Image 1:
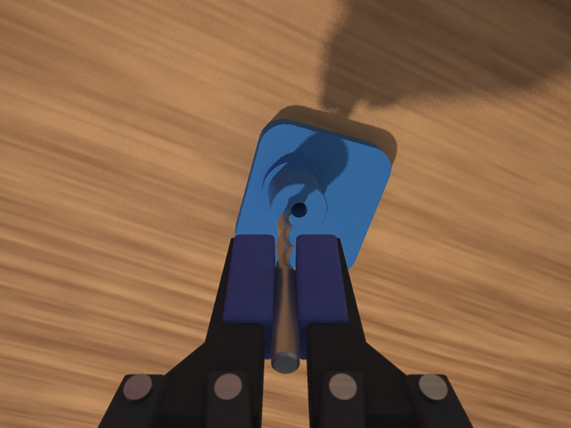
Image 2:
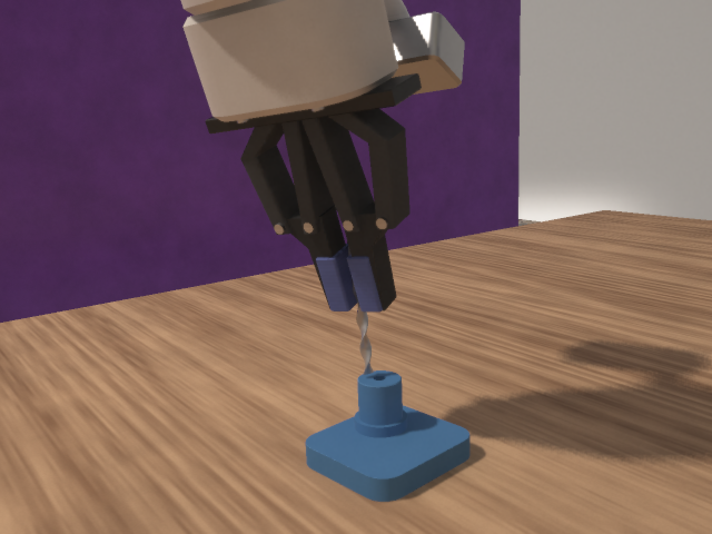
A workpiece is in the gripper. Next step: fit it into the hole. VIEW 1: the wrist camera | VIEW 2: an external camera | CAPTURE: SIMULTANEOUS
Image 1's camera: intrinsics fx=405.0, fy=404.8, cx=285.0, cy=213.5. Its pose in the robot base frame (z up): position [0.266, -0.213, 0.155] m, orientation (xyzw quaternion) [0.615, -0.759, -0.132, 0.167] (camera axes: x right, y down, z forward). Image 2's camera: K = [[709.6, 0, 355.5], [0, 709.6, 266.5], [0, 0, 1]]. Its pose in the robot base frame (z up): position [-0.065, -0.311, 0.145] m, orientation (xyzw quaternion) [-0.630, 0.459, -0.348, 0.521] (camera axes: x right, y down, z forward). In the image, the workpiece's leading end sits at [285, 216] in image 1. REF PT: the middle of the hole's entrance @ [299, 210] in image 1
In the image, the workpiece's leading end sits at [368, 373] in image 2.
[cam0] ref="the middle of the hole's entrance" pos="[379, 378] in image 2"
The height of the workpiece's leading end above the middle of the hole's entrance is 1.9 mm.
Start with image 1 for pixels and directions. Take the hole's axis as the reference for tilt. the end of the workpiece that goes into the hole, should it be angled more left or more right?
left

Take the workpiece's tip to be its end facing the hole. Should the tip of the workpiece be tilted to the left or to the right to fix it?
The tip should be tilted to the left.

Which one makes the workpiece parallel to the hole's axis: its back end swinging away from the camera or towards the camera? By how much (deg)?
away, 2°

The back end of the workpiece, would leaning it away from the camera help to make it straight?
Yes
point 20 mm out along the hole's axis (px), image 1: [307, 237]
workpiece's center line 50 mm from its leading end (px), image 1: [285, 308]
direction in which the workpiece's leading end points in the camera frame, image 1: [0.00, -0.40, 0.92]
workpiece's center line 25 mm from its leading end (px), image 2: [362, 317]
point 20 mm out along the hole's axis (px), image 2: [377, 334]
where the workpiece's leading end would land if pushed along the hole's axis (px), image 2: [368, 377]
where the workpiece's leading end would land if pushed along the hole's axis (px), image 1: [284, 213]

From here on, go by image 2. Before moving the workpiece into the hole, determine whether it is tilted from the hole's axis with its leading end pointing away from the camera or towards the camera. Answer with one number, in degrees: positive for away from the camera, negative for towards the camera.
-3

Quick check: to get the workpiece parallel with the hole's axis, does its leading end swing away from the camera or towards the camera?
away
